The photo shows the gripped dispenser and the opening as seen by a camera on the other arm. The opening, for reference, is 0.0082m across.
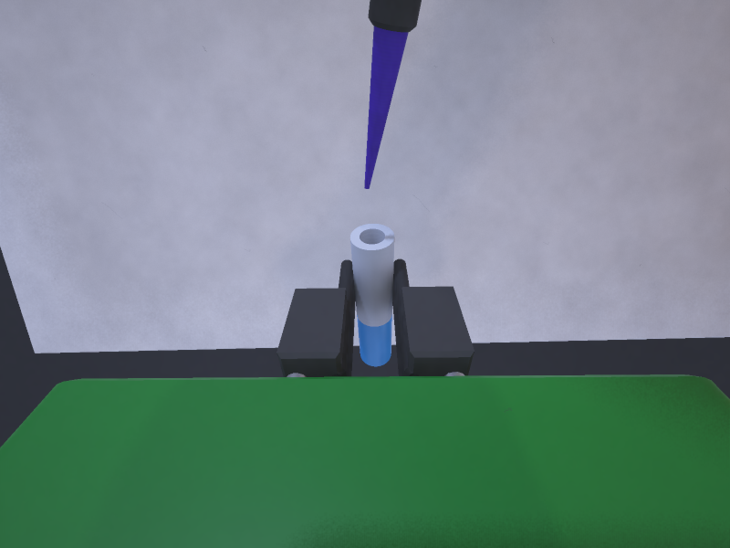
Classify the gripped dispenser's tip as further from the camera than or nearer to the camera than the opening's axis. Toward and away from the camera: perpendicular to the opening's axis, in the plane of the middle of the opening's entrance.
Nearer

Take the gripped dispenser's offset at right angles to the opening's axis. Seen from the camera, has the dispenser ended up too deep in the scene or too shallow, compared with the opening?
Too shallow

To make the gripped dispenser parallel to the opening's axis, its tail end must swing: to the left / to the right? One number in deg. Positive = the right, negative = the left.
-9.8

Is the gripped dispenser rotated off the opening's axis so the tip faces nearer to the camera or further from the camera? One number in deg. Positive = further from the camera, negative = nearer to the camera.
2.0

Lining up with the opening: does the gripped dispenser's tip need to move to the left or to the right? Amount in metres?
Right, 0.001 m

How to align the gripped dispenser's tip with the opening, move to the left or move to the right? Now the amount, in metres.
Right, 0.001 m
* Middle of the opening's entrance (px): [372, 236]
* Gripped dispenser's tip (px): [366, 187]
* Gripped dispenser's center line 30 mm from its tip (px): [386, 62]
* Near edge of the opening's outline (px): [372, 244]
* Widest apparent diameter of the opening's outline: 26 px
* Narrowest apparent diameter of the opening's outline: 15 px
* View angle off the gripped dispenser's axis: 60.0°
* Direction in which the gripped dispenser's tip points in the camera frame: [-0.13, 0.70, 0.70]
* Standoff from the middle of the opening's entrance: 0.017 m
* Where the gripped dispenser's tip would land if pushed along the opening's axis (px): [368, 238]
